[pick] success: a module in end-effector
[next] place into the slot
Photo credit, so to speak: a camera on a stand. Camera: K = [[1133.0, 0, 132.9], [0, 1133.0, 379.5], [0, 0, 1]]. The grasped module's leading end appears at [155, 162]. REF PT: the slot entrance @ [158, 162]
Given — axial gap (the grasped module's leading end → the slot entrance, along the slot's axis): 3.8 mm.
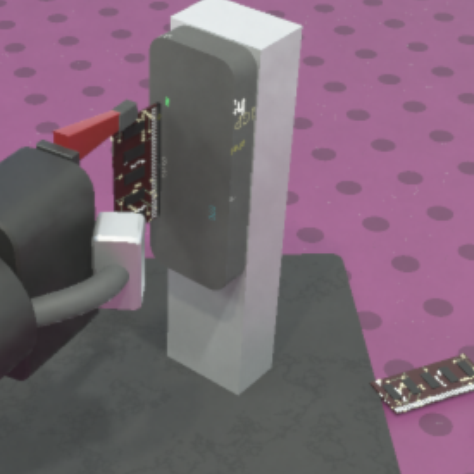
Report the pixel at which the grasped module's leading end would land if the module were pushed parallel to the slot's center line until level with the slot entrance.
[160, 159]

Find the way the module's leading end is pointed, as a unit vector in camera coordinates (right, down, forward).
[0.73, -0.47, 0.50]

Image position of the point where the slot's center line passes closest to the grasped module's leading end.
[154, 164]

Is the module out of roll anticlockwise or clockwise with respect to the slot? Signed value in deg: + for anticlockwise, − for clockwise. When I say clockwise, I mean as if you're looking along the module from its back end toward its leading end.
0

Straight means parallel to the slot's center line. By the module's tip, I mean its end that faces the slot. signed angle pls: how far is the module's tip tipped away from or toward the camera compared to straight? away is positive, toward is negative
-4°

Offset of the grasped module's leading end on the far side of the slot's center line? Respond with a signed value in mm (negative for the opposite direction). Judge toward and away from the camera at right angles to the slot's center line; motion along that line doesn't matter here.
-2.2

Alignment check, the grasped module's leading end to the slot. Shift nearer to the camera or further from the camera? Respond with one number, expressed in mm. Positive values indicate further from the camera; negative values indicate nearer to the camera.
2.2

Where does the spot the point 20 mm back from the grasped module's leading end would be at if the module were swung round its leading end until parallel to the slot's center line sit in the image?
[131, 177]

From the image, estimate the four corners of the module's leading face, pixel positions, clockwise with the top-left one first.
[154, 106], [156, 107], [156, 215], [155, 214]

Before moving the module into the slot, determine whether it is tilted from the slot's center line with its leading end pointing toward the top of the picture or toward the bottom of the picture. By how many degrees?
4 deg down

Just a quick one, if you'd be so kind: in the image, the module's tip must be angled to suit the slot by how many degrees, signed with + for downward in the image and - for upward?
-4°
